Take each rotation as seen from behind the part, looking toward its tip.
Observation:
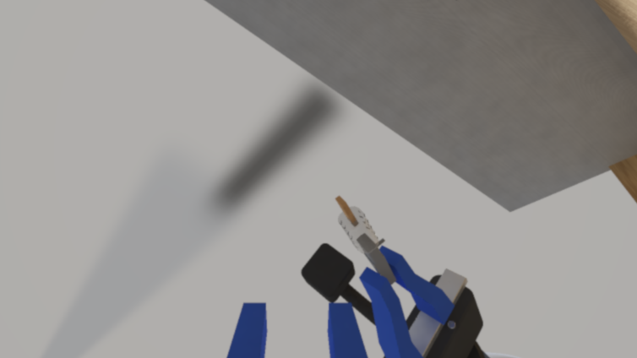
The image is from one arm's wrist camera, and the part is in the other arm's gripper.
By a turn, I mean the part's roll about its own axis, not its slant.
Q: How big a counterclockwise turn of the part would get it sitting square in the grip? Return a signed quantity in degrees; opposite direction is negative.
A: -17
